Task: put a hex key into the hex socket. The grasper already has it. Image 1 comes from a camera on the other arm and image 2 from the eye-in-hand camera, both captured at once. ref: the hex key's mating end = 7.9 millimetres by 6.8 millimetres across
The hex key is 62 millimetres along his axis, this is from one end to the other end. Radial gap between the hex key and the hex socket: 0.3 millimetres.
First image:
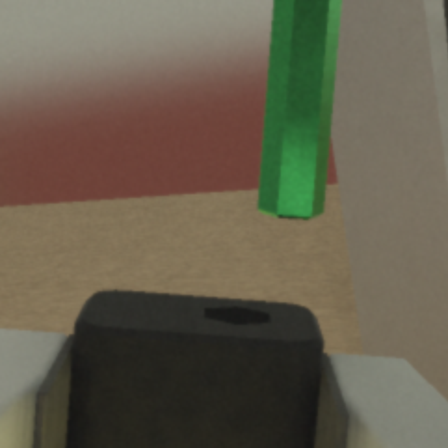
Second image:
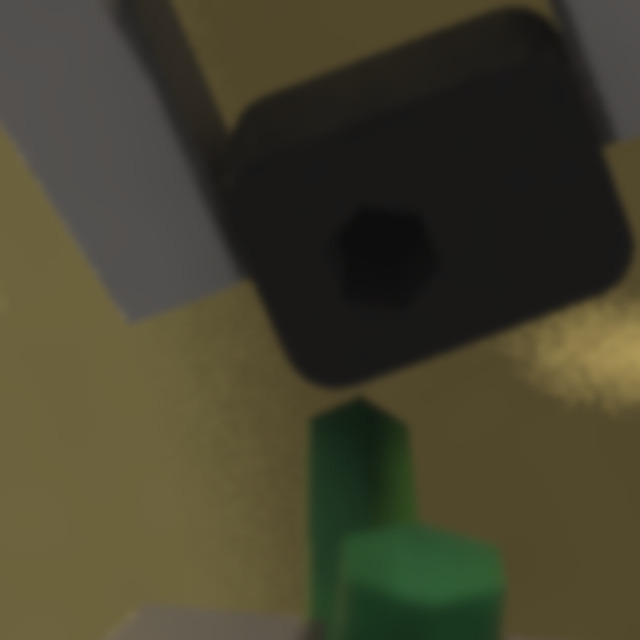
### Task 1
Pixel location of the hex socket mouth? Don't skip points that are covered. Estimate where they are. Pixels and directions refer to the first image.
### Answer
(237, 315)
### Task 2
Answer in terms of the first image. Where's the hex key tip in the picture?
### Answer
(290, 214)
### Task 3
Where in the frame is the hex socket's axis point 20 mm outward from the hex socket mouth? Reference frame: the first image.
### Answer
(253, 135)
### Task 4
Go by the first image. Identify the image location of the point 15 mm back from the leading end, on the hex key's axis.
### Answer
(300, 86)
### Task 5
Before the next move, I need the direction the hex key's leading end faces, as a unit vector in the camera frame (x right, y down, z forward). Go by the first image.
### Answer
[-0.08, 0.99, 0.13]
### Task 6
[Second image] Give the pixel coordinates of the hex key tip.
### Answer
(355, 445)
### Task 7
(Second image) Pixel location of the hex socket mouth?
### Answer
(382, 258)
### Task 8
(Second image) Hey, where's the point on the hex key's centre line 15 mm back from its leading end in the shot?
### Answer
(361, 543)
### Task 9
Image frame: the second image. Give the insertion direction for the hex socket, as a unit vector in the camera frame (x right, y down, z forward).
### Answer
[-0.08, -0.37, 0.93]
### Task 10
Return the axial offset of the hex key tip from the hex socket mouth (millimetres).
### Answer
10.4 mm
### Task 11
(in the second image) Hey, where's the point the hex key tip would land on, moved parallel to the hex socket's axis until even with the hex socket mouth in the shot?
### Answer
(353, 384)
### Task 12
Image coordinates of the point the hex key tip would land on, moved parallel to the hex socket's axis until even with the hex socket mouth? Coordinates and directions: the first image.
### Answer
(282, 301)
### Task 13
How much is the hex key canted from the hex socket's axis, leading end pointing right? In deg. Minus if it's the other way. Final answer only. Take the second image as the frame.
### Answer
-0.5
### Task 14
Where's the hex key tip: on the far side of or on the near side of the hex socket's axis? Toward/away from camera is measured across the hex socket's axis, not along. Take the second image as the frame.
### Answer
Far side
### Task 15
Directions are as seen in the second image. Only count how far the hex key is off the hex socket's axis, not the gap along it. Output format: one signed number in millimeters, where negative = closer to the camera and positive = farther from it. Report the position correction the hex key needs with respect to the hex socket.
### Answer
-9.5
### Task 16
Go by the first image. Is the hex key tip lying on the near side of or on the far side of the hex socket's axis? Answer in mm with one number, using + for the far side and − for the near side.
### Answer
8.5
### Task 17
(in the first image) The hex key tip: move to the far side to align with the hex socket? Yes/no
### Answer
No
